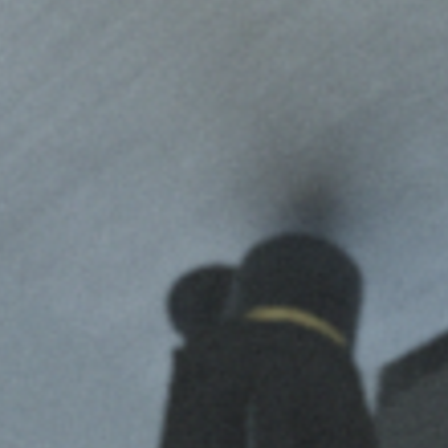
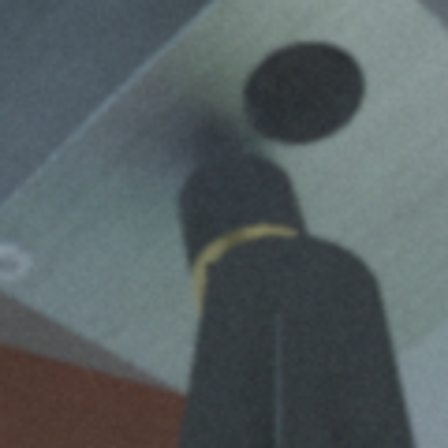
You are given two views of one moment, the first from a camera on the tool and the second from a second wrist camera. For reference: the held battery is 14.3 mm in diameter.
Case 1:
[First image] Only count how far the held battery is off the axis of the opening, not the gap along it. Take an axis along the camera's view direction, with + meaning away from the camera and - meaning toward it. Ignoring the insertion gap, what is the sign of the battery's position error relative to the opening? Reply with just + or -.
-

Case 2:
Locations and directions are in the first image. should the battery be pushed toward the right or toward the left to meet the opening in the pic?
toward the left
